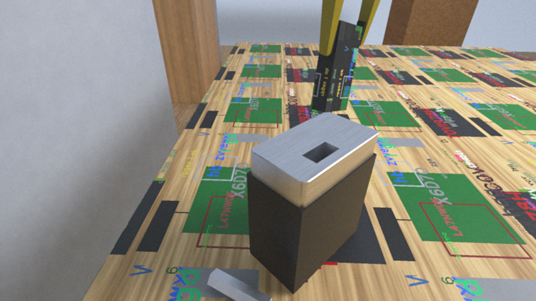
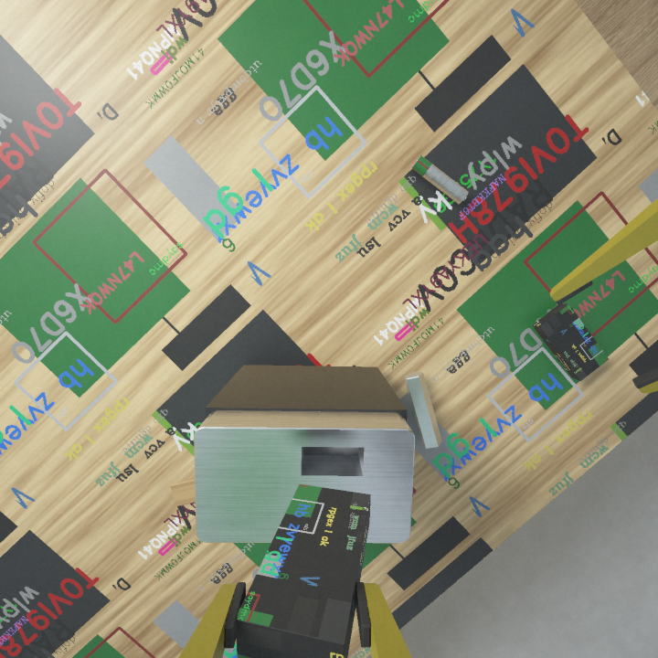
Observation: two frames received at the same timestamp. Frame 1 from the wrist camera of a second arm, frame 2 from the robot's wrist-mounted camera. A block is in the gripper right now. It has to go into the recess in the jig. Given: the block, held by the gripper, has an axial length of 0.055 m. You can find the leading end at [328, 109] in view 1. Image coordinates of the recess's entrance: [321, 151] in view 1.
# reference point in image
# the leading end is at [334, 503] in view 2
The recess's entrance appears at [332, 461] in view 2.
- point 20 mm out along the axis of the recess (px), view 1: [324, 128]
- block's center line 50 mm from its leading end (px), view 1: [342, 31]
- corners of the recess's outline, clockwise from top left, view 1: [301, 155], [325, 141], [339, 148], [316, 163]
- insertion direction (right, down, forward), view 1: [-0.01, 0.84, 0.55]
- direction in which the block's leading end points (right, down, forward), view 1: [-0.11, 0.94, 0.32]
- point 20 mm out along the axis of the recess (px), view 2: [334, 483]
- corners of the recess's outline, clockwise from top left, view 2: [301, 446], [364, 447], [363, 476], [301, 475]
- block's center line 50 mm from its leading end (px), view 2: [293, 633]
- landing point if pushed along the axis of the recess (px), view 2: [331, 459]
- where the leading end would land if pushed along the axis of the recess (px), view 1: [322, 152]
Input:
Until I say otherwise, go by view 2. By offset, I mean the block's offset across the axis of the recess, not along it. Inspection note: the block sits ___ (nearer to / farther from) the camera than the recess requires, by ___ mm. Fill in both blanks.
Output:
Nearer to, 1 mm
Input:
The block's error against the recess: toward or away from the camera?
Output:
Toward
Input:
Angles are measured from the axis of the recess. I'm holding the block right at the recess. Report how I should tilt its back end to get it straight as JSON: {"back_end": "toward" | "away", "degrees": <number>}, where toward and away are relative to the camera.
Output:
{"back_end": "toward", "degrees": 5}
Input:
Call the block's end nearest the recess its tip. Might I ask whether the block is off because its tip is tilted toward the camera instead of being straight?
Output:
Yes
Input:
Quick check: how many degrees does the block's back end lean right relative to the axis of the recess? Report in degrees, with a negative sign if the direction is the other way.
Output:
-14
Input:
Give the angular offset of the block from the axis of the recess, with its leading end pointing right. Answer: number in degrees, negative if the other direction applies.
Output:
14
